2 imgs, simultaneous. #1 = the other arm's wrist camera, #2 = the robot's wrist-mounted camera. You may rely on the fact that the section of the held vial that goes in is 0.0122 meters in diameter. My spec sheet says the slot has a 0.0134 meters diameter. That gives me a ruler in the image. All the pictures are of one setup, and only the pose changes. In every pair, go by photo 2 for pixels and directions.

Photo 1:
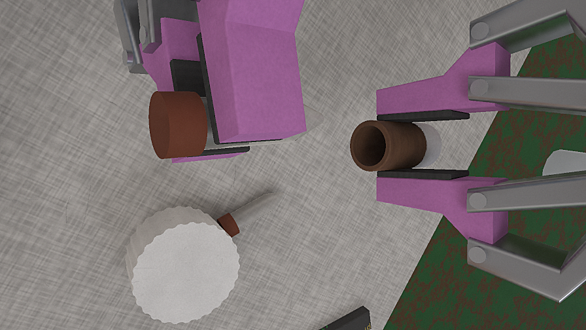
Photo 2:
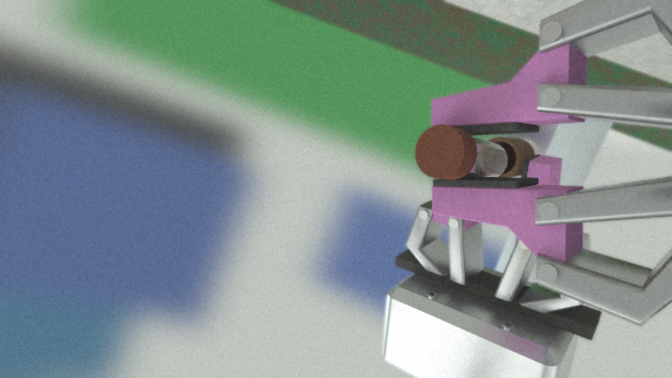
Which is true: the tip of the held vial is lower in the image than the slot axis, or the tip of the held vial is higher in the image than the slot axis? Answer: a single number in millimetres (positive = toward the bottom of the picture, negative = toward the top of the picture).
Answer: 2
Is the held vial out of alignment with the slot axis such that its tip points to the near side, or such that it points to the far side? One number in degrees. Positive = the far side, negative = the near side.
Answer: -3
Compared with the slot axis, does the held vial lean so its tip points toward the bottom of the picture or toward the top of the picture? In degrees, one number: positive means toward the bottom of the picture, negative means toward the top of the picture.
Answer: 5
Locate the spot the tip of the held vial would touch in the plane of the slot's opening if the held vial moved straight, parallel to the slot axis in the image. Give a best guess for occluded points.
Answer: (519, 162)

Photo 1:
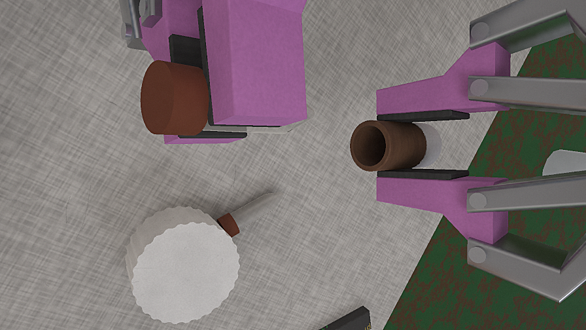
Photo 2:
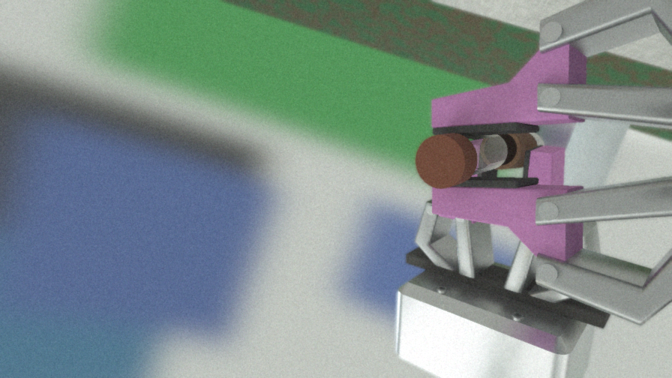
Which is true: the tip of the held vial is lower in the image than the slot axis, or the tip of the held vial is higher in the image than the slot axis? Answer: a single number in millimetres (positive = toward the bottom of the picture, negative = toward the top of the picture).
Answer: 0
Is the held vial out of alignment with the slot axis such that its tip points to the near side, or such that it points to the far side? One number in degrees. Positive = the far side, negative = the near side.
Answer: 0
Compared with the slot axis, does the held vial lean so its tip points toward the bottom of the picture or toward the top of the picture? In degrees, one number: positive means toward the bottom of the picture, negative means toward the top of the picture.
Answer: -5
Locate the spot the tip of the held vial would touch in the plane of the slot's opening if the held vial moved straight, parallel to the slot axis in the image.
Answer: (524, 148)

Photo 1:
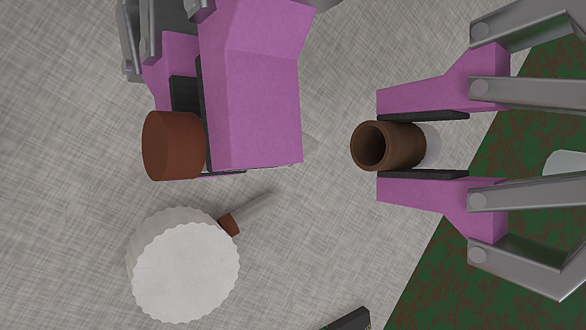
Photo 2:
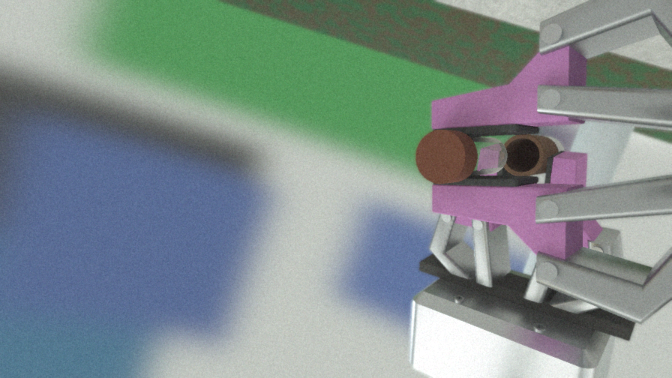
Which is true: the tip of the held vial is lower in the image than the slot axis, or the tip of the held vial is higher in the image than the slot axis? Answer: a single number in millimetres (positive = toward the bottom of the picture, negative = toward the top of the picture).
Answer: 0
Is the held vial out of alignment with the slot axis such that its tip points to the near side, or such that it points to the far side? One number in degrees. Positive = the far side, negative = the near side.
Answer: 0
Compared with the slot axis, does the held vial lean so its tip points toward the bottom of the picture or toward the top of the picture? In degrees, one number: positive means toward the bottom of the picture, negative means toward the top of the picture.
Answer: 0
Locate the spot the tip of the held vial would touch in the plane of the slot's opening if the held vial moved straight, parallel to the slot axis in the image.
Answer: (522, 155)
